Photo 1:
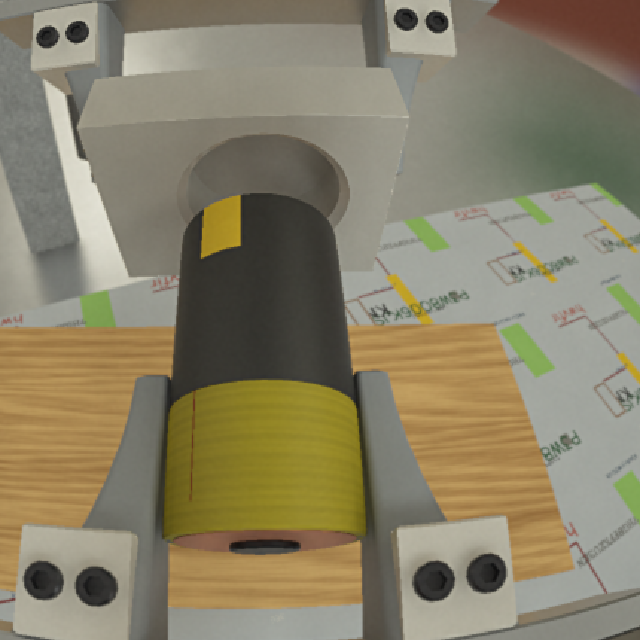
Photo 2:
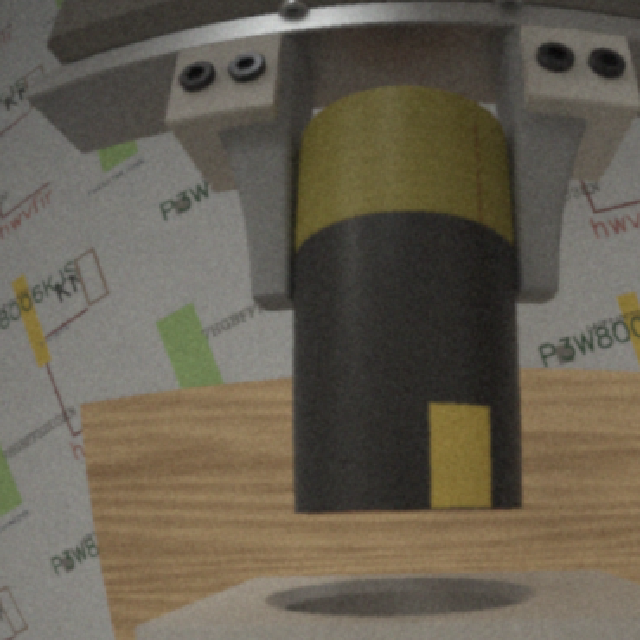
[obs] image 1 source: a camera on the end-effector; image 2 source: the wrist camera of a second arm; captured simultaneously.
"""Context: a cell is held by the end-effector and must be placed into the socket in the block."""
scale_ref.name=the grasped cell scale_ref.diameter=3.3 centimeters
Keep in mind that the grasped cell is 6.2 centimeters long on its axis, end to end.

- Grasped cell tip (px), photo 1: x=259, y=246
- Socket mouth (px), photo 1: x=263, y=201
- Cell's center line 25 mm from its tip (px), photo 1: x=261, y=349
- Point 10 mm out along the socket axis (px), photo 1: x=264, y=234
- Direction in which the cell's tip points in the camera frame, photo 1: [0.00, -0.85, 0.53]
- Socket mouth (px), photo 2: x=401, y=592
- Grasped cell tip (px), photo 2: x=408, y=511
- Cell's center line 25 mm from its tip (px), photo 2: x=405, y=343
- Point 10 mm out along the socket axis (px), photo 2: x=399, y=523
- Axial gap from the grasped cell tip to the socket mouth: 11.6 mm
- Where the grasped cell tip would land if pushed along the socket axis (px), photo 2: x=410, y=591
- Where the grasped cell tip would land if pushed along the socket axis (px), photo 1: x=258, y=207
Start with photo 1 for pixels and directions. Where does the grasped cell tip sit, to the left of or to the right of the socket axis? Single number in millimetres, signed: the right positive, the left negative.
-1.3
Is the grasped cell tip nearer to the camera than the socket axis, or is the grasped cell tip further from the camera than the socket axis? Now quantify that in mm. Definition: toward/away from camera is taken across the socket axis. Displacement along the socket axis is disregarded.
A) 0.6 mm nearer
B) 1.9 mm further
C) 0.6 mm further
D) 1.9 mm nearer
B
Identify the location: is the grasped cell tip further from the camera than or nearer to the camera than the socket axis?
Further
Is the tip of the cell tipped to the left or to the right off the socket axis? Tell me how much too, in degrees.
0°
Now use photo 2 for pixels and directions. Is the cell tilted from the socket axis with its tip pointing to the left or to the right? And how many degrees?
0°
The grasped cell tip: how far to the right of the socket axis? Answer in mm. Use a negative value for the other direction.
1.3
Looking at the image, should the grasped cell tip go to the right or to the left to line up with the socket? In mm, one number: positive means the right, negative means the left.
-1.3
